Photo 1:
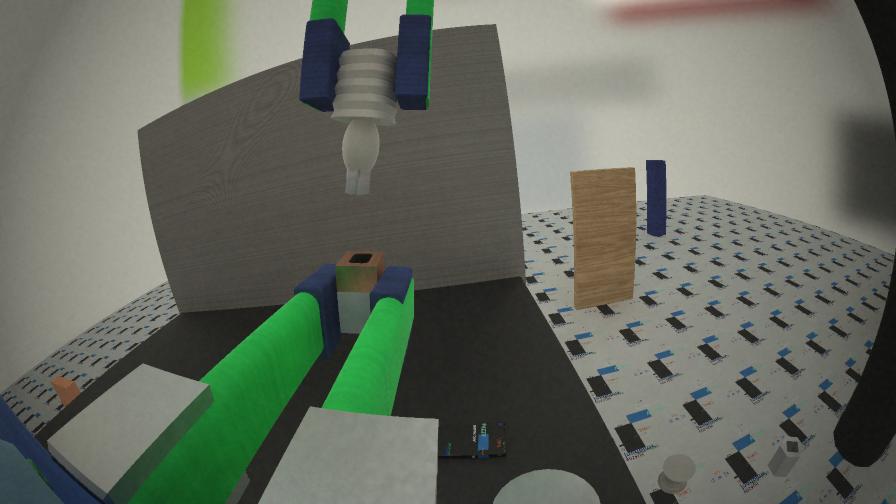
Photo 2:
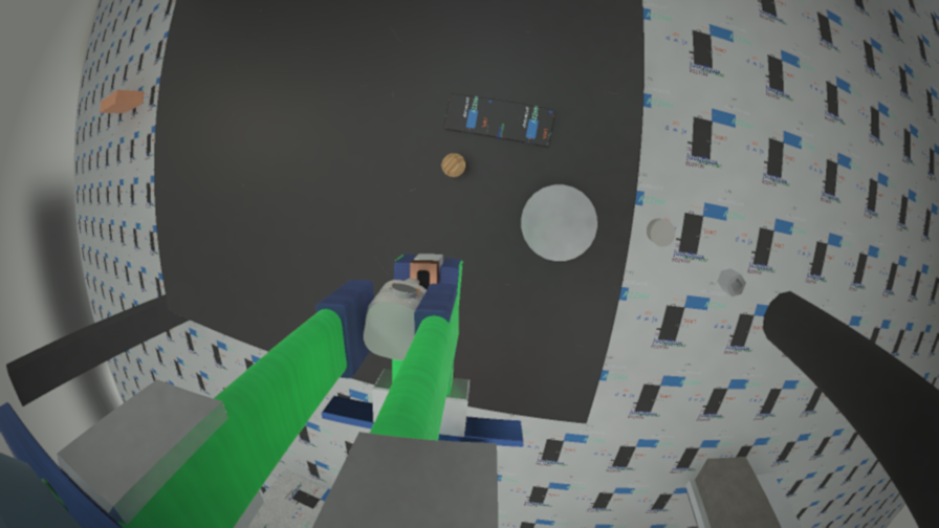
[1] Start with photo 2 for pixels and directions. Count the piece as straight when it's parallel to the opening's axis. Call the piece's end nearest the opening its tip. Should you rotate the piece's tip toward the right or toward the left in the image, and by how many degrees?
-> Toward the right, 4.2°

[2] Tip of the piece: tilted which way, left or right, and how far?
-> 4.2° to the left

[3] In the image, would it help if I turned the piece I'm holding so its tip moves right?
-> Yes

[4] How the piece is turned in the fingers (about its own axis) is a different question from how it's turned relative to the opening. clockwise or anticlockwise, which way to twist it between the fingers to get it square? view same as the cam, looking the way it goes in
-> anticlockwise

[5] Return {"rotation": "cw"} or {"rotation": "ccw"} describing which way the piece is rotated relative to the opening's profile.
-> {"rotation": "cw"}

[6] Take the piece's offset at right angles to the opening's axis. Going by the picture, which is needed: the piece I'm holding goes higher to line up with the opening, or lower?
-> lower

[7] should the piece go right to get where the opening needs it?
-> yes

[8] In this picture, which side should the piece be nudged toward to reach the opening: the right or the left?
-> It should be nudged toward the right.

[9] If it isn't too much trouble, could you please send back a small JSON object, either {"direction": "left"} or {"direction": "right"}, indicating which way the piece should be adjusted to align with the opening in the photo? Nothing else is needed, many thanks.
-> {"direction": "right"}
